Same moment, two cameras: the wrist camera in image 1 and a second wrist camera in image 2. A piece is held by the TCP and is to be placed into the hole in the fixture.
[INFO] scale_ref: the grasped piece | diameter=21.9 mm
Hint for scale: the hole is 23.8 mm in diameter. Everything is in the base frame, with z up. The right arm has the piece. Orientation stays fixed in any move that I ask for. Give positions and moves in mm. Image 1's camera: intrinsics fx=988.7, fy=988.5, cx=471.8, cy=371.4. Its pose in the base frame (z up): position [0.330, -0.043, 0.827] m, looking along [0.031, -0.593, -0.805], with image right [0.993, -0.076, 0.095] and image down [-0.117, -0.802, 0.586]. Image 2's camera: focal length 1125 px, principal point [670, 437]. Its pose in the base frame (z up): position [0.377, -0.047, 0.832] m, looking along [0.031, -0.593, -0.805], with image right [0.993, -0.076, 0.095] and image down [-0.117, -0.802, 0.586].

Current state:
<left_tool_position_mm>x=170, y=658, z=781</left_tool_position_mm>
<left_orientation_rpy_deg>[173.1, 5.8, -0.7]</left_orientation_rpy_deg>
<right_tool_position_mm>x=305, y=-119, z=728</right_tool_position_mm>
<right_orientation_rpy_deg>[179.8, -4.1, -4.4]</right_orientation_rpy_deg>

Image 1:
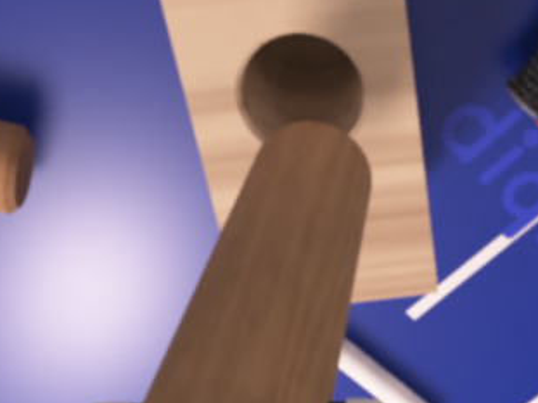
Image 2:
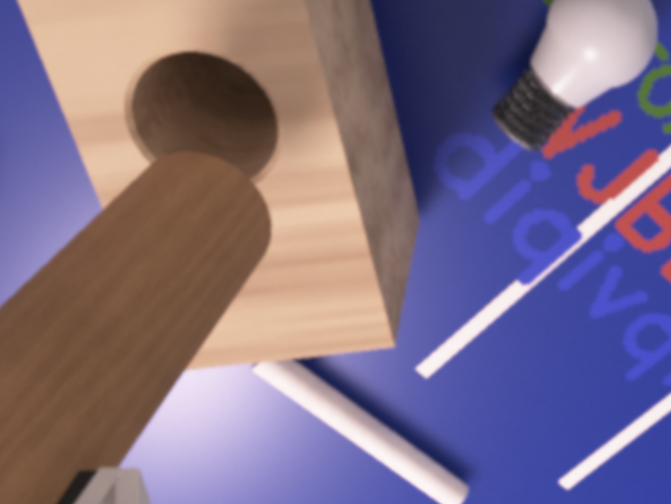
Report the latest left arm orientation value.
[173.1, 5.8, -0.7]

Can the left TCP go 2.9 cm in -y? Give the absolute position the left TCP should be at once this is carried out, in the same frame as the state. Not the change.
x=170, y=629, z=781
